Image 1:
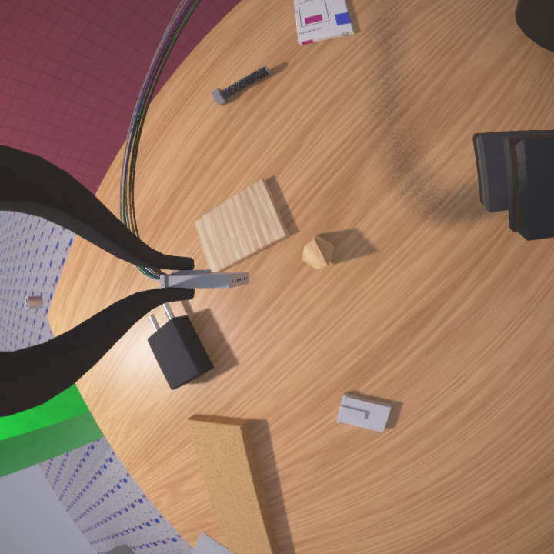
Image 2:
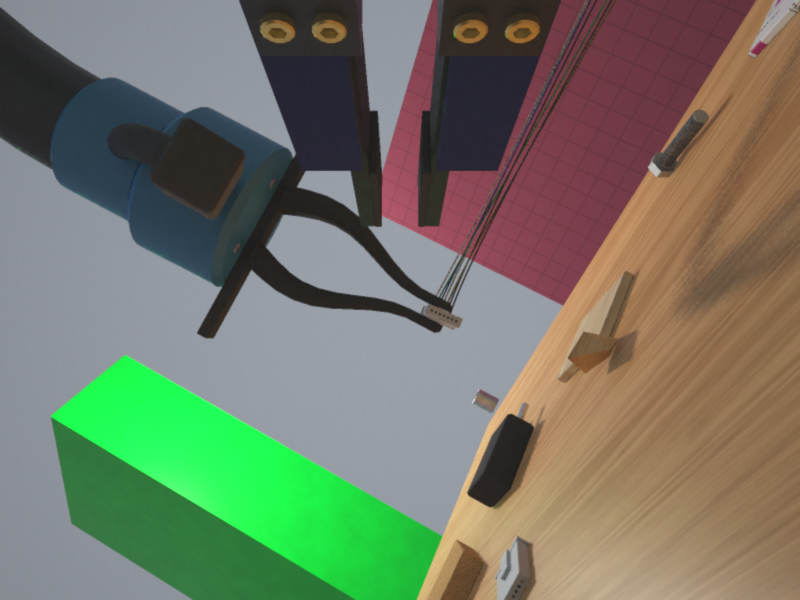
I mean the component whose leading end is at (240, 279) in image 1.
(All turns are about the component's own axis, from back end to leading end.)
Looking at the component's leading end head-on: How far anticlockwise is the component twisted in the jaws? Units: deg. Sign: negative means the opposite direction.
4
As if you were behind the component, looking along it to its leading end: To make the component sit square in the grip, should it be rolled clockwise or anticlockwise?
anticlockwise
